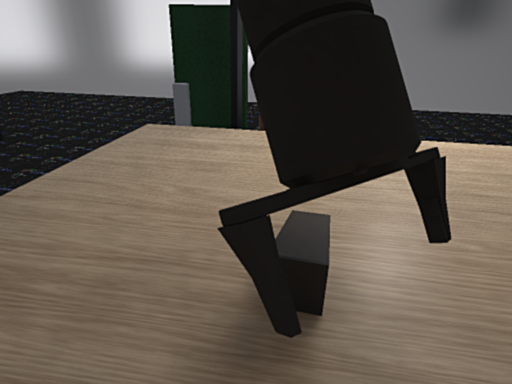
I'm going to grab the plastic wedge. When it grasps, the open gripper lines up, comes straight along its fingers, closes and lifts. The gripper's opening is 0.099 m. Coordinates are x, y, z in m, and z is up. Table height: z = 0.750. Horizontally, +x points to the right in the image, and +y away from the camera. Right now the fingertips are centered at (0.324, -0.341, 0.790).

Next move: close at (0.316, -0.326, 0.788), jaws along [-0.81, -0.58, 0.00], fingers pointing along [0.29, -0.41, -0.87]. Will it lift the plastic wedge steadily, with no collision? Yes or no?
No
